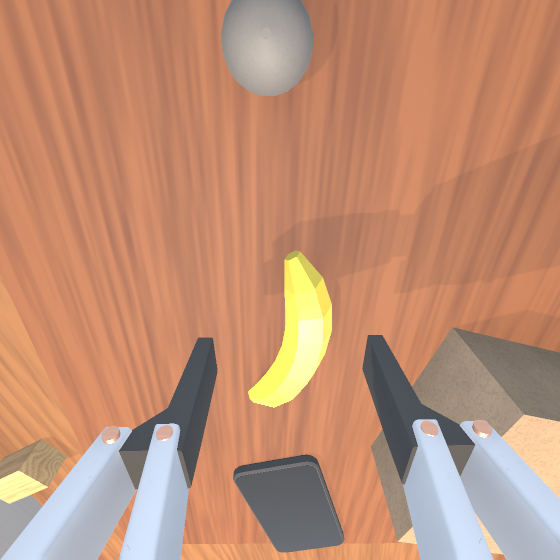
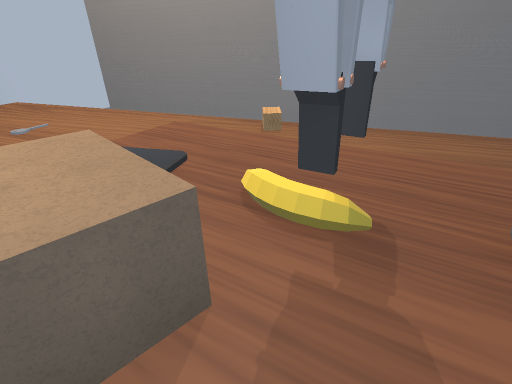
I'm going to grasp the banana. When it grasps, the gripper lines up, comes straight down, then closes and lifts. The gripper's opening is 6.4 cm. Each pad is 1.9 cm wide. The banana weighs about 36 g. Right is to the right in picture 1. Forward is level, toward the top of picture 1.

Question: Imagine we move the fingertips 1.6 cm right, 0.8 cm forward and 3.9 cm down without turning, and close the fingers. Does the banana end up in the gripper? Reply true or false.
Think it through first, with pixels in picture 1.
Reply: Open fingertips: (257, 291) and (378, 289)
Their height above the table: 0.8 cm
Way in: clear.
The fingers overlap it by 1.3 cm from their tips.
Width at the pads: 2.4 cm
Once gripped, the pads press on it about 10° from head-on.
Weight: about 36 g
Center of mass: (295, 347), 3.6 cm horizontally from the middle of where it's gripped
The pads can hold that.
Answer: true
